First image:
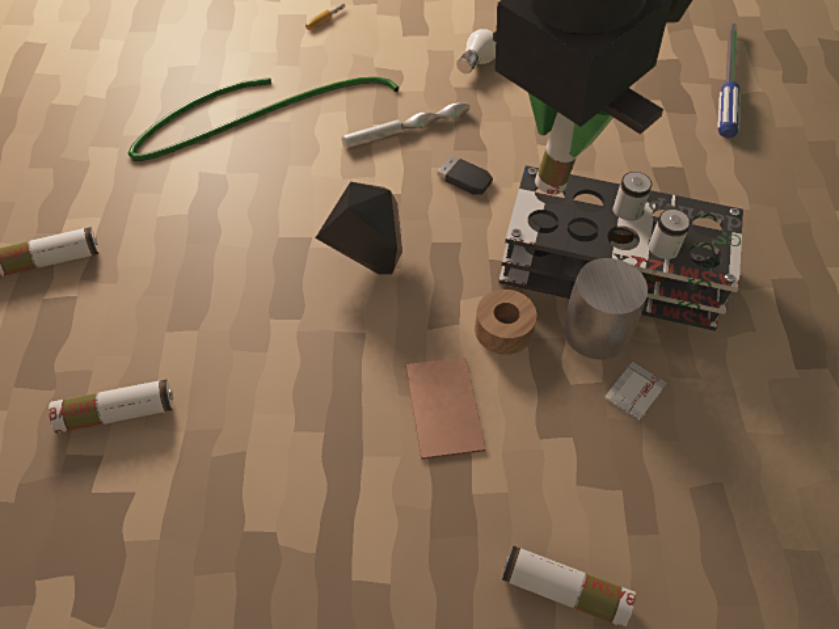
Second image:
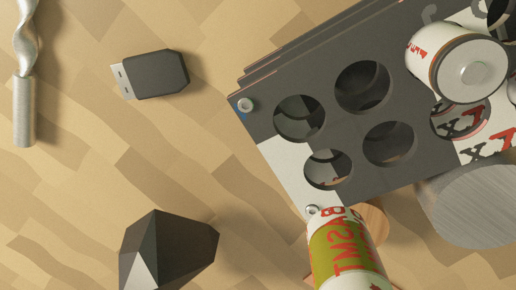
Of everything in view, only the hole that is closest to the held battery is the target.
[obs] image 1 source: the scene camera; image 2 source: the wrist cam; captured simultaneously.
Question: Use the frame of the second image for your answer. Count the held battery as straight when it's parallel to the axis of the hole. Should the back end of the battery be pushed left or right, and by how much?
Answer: Left, 5°
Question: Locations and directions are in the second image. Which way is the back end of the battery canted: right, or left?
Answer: It's canted right.
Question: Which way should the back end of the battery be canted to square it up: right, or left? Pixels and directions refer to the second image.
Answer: It should be canted left.
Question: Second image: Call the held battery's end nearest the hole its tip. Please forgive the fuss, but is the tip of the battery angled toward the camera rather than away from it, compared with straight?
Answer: No
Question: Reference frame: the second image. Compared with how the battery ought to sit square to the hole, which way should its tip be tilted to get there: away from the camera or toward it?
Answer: Toward it
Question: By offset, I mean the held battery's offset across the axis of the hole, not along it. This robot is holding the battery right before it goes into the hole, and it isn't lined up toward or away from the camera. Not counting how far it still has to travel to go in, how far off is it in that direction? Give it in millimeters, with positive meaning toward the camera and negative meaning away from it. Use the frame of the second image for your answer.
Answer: -0.8 mm
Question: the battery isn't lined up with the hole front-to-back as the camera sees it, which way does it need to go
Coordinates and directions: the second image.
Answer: forward, toward the camera
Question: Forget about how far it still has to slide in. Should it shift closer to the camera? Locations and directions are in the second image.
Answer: Yes
